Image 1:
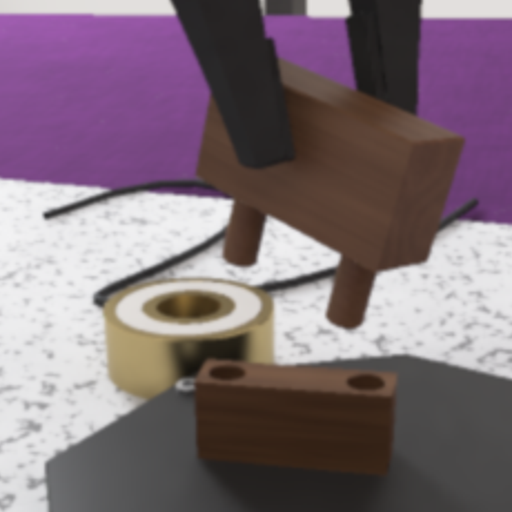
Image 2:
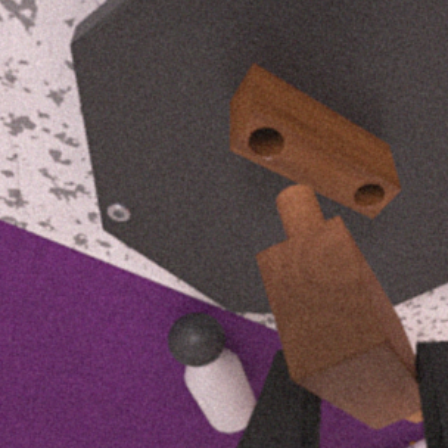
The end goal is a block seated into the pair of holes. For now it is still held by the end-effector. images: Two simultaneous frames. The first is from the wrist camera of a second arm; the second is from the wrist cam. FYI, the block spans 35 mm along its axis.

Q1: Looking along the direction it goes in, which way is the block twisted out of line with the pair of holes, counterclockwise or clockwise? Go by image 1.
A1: It's twisted 33° clockwise out of line.
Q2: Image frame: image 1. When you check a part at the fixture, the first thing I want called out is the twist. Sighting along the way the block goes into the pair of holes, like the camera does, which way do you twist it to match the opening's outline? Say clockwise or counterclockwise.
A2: counterclockwise
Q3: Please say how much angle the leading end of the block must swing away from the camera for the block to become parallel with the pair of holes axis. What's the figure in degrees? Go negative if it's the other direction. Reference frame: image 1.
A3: -2
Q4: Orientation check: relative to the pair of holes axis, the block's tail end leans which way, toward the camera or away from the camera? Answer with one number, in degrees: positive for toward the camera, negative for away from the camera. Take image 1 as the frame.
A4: 2
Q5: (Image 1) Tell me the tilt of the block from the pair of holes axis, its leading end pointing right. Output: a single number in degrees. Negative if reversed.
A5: -13
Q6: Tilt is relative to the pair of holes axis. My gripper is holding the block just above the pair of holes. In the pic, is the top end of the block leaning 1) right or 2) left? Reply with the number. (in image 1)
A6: 1
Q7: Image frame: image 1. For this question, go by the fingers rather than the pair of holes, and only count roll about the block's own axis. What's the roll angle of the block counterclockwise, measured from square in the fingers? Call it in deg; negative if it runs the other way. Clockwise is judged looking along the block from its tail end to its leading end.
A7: 15
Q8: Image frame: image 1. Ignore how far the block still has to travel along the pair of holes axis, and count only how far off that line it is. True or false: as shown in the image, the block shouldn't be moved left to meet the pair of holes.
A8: True
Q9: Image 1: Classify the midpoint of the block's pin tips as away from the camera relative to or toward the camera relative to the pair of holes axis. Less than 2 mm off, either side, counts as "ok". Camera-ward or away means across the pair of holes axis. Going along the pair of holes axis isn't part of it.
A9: ok
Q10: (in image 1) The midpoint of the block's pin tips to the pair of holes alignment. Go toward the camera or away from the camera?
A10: away
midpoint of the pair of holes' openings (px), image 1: x=296, y=377
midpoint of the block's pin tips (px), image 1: x=289, y=291
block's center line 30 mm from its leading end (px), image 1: x=329, y=127
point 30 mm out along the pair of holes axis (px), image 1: x=297, y=223
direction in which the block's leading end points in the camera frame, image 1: [-0.18, 0.81, 0.56]
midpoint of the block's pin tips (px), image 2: x=321, y=234
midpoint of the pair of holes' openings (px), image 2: x=321, y=171
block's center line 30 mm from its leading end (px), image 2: x=370, y=368
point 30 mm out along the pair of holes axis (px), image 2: x=338, y=278
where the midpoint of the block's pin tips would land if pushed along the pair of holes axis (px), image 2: x=312, y=174
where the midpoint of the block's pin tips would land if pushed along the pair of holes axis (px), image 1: x=288, y=380
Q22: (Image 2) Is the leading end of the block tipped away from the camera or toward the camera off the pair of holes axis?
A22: toward
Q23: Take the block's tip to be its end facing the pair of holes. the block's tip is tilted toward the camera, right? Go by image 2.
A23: yes
